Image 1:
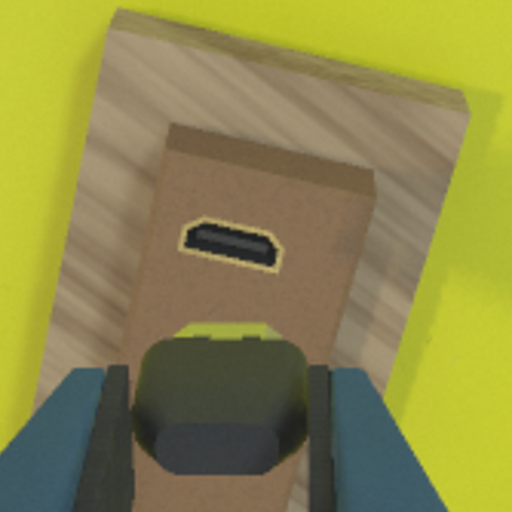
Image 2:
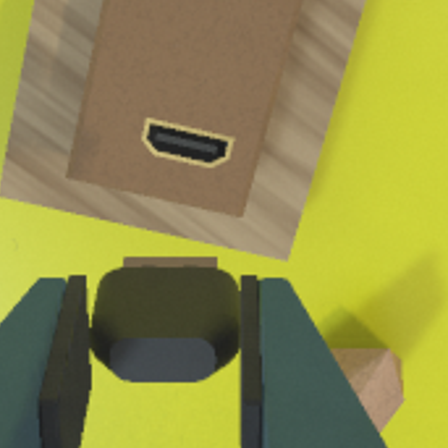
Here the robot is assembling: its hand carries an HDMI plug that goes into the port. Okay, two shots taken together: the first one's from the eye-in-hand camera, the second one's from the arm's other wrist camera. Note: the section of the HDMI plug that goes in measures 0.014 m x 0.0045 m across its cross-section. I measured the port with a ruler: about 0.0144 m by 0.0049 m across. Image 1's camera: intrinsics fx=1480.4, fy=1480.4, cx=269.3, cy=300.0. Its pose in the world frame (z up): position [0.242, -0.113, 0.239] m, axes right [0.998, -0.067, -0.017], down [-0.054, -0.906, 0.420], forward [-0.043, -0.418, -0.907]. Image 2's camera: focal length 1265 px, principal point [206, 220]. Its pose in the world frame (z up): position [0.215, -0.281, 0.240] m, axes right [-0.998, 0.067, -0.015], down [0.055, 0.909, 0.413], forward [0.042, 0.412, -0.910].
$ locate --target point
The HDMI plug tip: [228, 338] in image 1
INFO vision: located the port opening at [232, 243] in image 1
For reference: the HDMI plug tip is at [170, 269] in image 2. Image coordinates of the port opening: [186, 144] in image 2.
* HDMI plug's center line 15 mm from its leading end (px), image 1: [222, 395]
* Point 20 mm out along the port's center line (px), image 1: [226, 297]
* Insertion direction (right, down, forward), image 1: [0.02, -0.42, 0.91]
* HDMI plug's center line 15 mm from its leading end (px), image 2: [166, 315]
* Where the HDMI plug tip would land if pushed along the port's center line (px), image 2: [180, 165]
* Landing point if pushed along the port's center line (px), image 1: [239, 218]
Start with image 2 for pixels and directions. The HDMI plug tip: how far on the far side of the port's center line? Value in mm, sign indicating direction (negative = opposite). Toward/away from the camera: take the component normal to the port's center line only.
+4
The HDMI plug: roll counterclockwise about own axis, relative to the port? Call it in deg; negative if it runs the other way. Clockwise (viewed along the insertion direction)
+14
